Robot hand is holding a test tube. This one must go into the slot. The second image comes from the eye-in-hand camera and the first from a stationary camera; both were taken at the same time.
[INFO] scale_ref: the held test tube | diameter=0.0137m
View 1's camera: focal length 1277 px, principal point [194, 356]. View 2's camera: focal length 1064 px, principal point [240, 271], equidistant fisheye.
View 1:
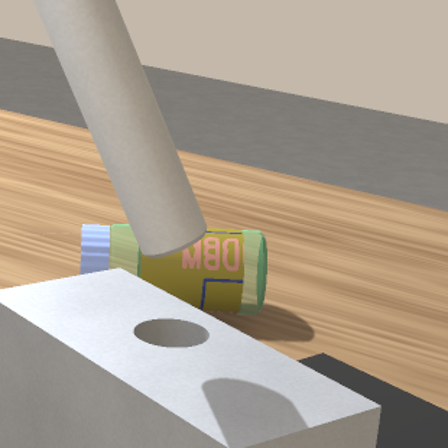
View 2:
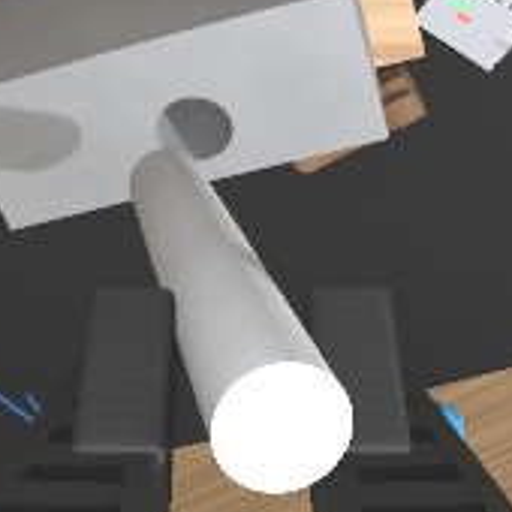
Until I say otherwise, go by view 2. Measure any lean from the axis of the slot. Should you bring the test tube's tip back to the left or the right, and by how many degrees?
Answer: The right, 8°
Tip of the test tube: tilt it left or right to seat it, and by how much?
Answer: Right by 8°
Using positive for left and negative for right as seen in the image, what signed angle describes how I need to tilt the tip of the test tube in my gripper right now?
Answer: -8°
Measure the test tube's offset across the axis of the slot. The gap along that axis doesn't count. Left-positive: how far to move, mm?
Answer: -4.8 mm
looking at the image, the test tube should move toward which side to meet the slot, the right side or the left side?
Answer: the right side
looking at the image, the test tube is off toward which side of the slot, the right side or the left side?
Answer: the left side
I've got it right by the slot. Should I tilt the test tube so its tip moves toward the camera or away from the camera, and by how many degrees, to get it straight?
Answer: Tip toward the camera, 25°
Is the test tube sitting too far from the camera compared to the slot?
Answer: No
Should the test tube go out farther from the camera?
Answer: Yes
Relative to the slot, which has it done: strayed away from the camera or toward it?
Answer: toward
